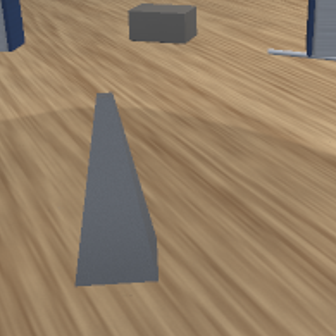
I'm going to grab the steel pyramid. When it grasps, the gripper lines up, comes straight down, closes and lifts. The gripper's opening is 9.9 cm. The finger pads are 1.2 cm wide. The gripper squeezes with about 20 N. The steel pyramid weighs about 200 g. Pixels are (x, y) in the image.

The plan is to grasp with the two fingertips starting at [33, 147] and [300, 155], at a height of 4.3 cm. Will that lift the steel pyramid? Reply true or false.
true
